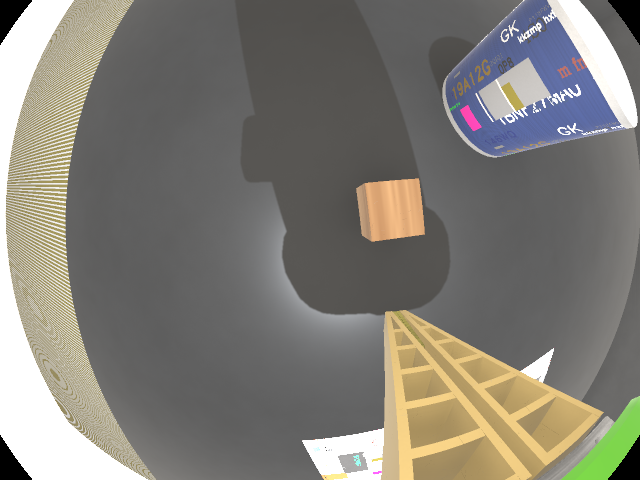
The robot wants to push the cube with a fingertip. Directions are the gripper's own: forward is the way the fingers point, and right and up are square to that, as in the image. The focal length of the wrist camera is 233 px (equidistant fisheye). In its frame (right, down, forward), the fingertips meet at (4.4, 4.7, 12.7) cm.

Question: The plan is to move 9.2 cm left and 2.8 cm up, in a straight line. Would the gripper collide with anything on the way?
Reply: No.

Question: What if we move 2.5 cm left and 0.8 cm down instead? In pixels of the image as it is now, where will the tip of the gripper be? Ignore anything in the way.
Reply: (353, 334)

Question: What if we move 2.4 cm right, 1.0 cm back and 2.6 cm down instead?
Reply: (431, 359)

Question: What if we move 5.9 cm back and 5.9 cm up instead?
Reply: (462, 229)

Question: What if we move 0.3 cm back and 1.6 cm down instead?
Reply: (393, 344)

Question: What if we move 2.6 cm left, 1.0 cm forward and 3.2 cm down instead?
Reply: (348, 357)

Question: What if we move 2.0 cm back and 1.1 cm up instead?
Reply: (407, 318)

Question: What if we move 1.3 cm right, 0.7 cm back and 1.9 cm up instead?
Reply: (422, 293)
